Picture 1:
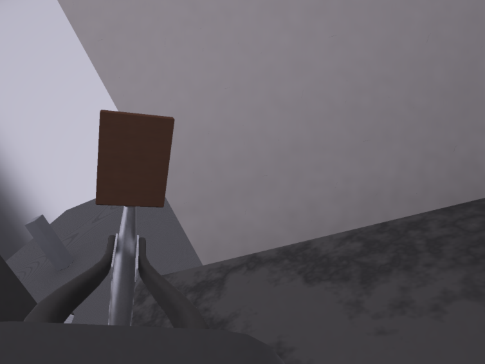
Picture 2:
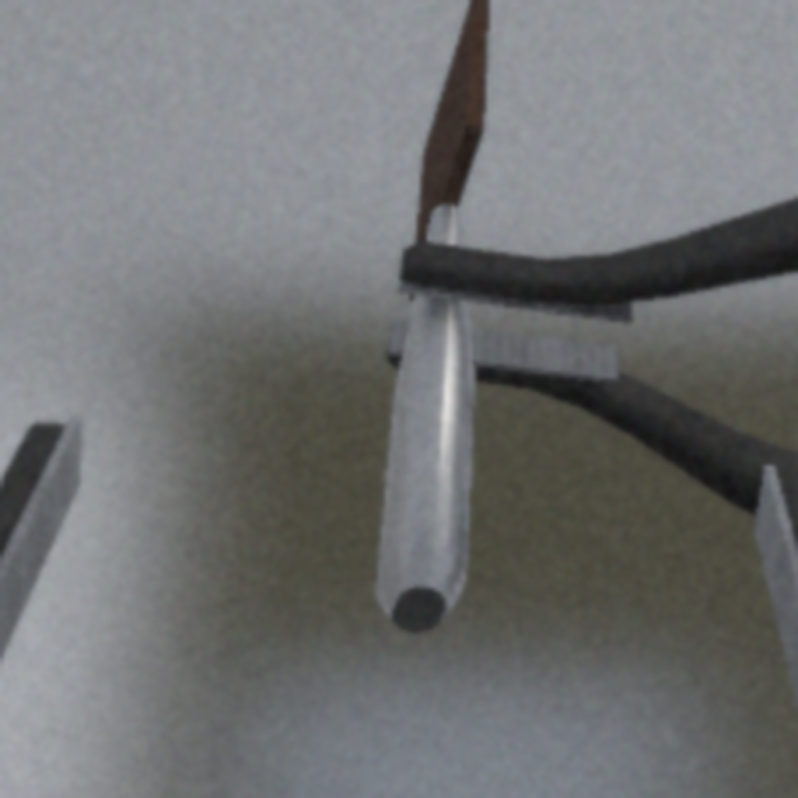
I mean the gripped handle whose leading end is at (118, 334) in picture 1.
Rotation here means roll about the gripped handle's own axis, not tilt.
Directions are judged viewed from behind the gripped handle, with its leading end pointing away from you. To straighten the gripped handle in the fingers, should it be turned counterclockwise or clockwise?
Clockwise

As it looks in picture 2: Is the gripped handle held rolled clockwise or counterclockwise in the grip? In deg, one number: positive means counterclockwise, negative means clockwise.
-7

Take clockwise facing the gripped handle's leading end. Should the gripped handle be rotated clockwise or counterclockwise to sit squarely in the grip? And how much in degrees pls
7° counterclockwise
